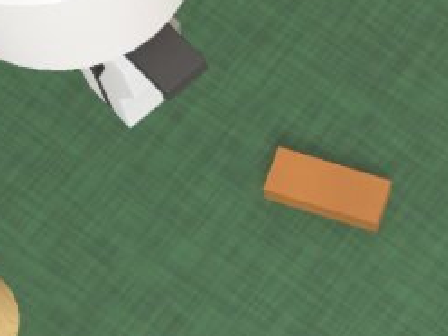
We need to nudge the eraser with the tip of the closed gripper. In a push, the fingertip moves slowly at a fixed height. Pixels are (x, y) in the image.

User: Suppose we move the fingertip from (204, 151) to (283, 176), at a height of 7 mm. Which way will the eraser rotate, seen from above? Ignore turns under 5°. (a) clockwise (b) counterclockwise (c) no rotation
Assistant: c
